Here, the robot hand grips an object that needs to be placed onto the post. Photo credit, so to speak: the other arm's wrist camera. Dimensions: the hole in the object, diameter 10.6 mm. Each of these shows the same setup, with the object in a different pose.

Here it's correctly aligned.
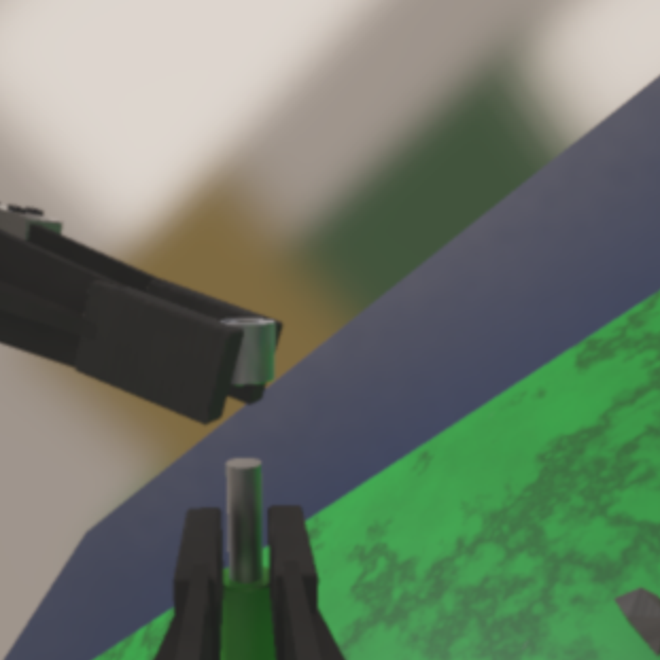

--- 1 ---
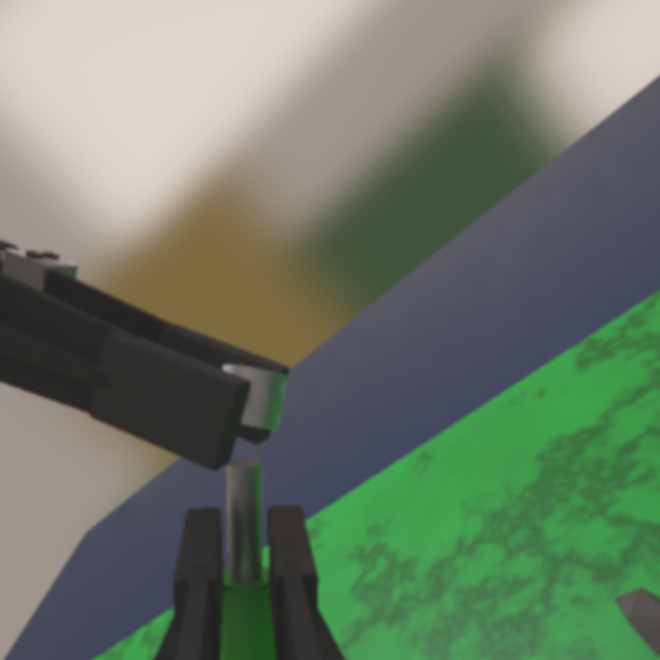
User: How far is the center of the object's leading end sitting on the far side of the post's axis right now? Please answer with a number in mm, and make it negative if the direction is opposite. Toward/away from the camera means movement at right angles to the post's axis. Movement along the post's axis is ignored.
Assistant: 3.9
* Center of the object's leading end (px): (246, 424)

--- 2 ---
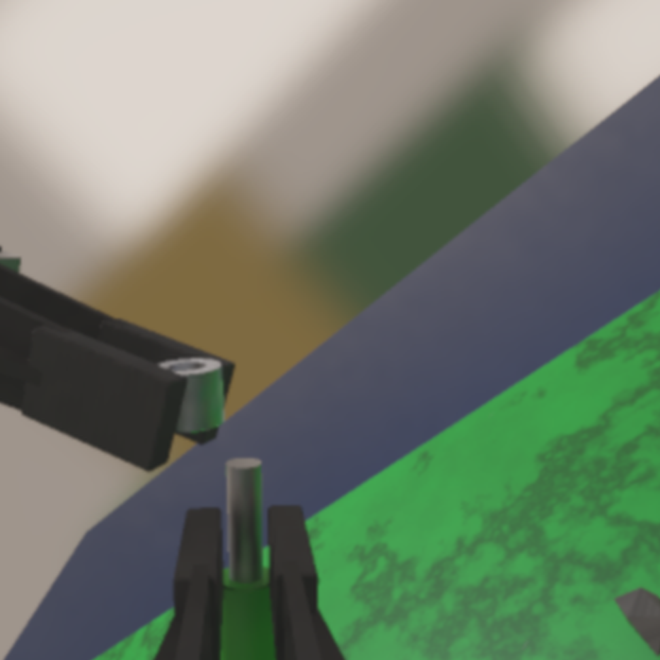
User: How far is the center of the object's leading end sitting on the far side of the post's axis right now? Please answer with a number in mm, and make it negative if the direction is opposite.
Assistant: -0.6
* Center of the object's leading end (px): (191, 422)
